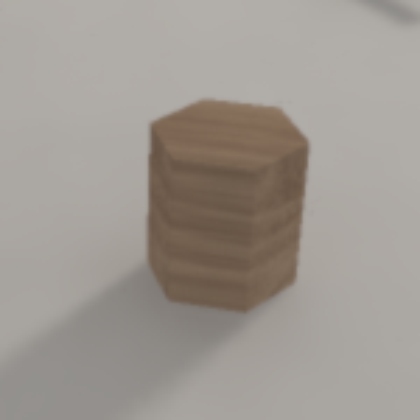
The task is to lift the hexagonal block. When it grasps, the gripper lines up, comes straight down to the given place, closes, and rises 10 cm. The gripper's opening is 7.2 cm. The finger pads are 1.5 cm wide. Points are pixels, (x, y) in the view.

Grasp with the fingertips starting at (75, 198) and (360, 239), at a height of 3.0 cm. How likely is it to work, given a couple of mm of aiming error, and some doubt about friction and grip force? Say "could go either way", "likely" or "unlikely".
could go either way
